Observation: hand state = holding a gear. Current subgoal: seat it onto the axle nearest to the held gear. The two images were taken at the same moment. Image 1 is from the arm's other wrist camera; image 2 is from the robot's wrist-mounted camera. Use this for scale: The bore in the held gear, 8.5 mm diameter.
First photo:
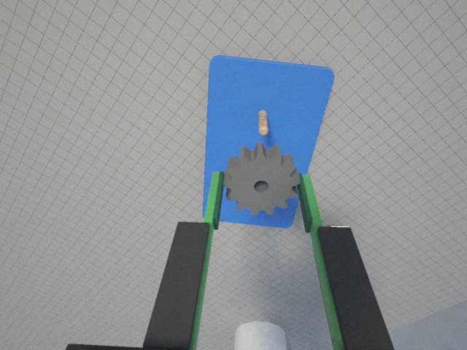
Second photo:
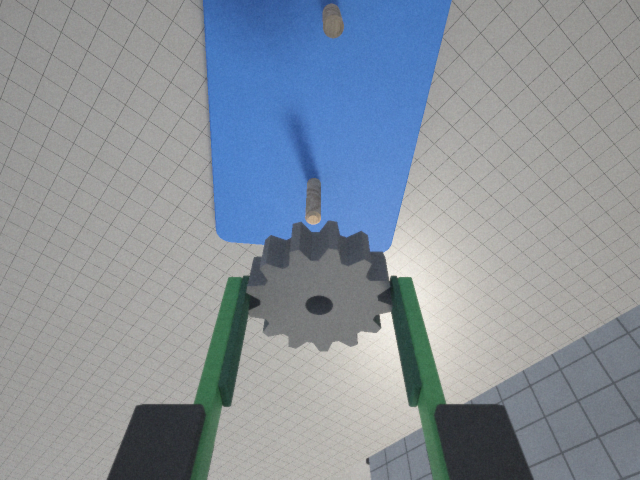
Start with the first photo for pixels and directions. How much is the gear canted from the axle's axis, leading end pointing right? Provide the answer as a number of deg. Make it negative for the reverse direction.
-1

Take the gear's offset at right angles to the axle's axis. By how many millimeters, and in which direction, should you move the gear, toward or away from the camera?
6.0 mm toward the camera

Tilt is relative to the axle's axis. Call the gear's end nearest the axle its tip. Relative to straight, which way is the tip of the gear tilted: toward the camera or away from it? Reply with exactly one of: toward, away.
away

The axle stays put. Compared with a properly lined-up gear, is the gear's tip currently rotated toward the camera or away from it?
The tip is rotated 2° away from the camera.
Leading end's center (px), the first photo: (260, 174)
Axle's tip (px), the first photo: (263, 132)
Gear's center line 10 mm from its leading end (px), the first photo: (261, 183)
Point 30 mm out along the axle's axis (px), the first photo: (264, 153)
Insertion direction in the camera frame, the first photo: [0.05, -0.58, 0.81]
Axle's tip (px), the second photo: (313, 219)
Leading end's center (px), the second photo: (319, 275)
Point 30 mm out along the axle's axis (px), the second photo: (312, 263)
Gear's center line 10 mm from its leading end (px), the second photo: (319, 297)
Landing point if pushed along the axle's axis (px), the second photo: (319, 206)
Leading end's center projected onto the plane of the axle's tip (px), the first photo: (259, 139)

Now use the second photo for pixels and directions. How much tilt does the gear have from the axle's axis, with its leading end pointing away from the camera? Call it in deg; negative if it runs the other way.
-2

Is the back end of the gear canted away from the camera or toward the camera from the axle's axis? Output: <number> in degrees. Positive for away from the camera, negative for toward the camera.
2
